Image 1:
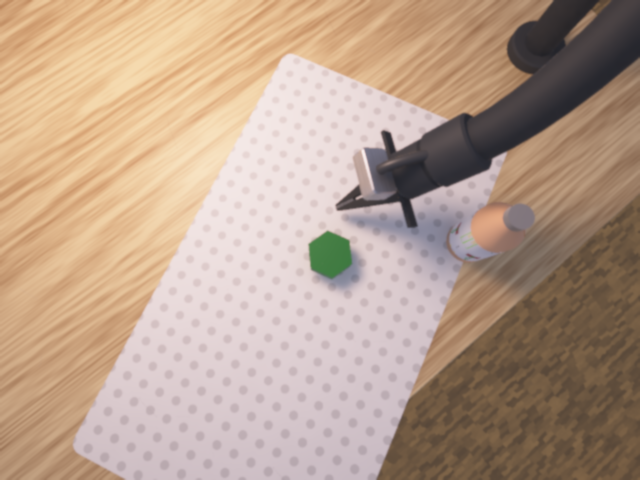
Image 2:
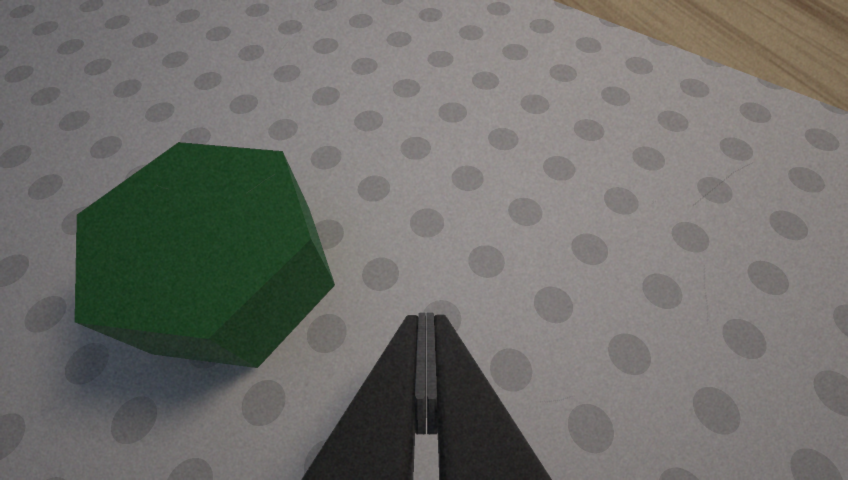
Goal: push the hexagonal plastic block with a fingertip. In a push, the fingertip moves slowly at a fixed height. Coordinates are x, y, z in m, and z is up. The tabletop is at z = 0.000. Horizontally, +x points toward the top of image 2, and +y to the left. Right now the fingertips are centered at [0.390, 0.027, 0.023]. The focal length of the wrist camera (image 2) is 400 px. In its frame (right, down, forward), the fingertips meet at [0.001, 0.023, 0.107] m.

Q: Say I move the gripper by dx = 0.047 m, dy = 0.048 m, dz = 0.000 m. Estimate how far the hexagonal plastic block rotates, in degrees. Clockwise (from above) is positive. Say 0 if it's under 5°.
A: -31
